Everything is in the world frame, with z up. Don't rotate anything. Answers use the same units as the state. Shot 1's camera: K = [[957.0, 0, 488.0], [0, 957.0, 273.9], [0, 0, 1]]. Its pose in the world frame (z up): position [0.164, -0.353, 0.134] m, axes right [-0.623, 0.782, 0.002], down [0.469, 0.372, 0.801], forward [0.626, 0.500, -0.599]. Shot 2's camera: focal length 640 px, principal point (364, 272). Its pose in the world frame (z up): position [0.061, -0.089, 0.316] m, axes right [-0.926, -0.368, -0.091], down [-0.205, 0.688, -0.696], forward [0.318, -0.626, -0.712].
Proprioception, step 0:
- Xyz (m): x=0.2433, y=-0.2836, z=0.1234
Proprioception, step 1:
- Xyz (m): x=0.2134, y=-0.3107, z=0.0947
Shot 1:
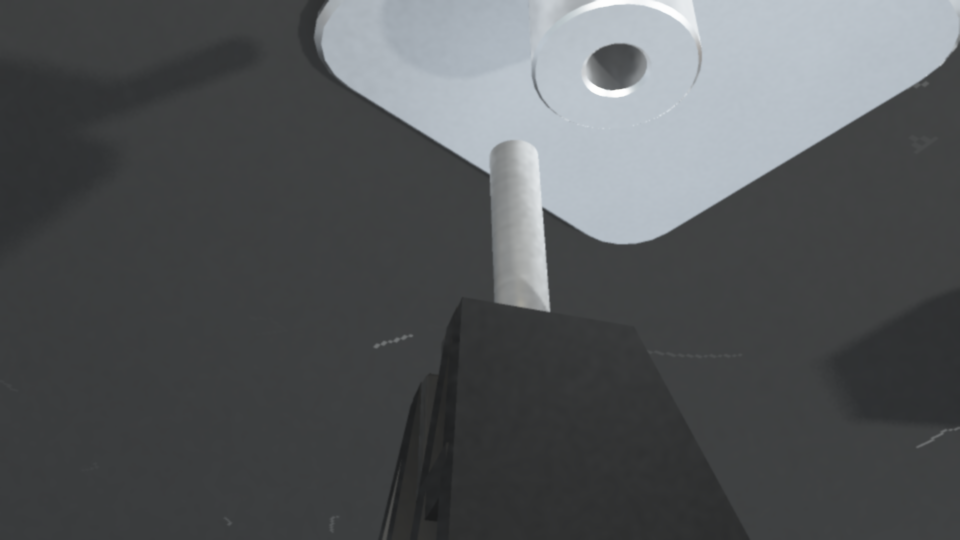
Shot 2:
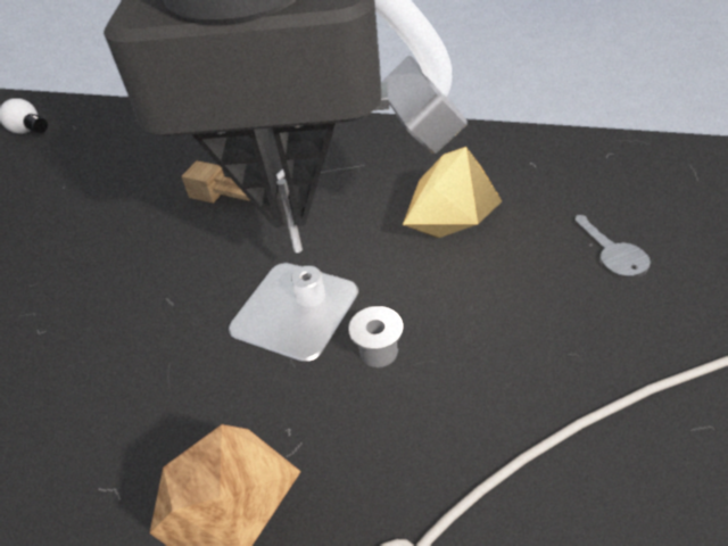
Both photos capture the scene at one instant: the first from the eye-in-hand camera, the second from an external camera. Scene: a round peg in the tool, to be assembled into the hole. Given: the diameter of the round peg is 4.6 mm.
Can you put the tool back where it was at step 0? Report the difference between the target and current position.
x=0.0299, y=0.0271, z=0.0287
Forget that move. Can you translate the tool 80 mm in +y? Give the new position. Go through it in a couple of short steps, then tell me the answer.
Now at x=0.2134, y=-0.3107, z=0.0947
Move by x=0.0000, y=0.0800, z=0.0000
x: 0.2134 + 0.0000 = 0.2134
y: -0.3107 + 0.0800 = -0.2307
z: 0.0947 + 0.0000 = 0.0947
Answer: x=0.2134, y=-0.2307, z=0.0947
